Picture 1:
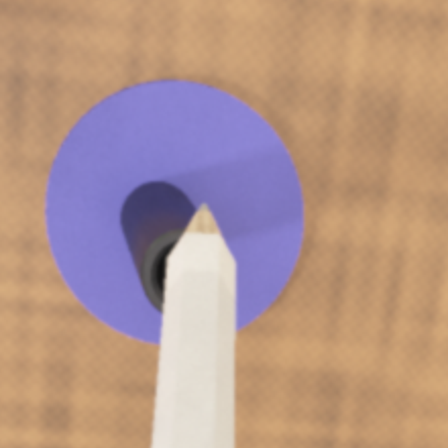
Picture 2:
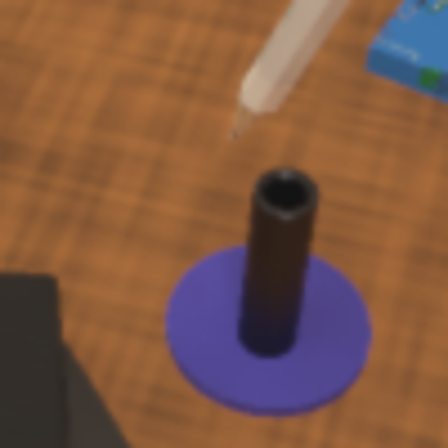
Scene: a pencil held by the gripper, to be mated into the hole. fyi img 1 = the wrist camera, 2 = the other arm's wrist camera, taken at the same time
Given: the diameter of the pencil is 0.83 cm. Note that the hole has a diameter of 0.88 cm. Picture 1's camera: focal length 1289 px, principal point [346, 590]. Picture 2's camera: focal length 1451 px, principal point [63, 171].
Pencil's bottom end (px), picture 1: [204, 206]
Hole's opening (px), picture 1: [187, 276]
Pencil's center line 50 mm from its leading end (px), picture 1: [194, 426]
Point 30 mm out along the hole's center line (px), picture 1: [212, 326]
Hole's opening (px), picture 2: [286, 190]
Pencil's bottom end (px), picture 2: [232, 137]
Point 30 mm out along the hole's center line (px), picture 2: [300, 81]
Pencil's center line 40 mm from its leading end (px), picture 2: [311, 16]
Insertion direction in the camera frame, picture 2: [0.02, 0.68, 0.73]
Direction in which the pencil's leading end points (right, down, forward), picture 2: [-0.24, 0.50, 0.83]
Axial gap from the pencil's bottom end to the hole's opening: 11.6 mm
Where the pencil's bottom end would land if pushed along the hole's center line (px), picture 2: [229, 177]
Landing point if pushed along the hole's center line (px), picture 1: [194, 193]
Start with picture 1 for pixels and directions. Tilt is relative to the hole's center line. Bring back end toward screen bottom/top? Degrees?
Toward screen top, 17.1°
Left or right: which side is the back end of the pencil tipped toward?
Left
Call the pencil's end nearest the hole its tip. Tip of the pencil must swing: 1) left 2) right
1
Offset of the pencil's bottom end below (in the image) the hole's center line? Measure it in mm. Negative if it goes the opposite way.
-11.5
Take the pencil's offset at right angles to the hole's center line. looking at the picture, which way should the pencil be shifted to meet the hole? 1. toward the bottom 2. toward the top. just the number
1
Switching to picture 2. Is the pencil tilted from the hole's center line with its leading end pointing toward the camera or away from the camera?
Away
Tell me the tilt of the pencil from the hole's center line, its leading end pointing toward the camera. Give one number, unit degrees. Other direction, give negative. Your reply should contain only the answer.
-9.2
